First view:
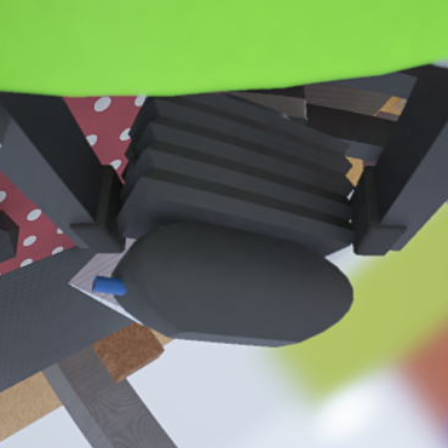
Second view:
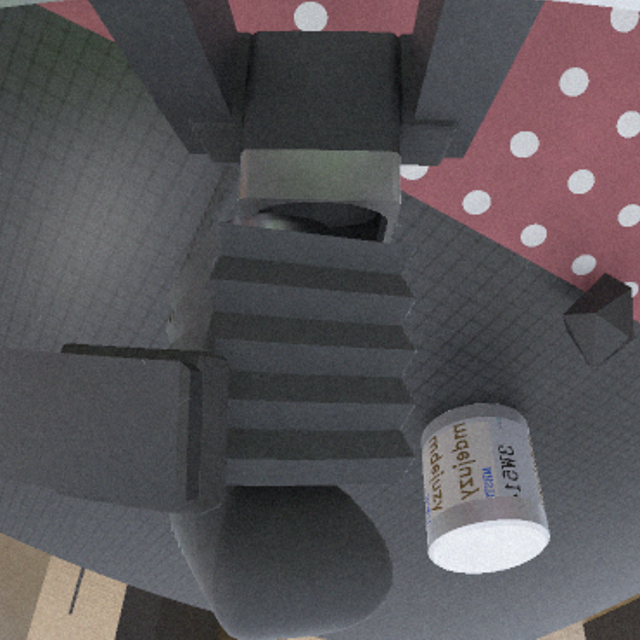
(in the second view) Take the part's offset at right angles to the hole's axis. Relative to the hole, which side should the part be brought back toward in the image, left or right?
Right
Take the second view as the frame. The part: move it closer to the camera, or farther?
Closer
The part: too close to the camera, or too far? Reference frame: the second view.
Too far
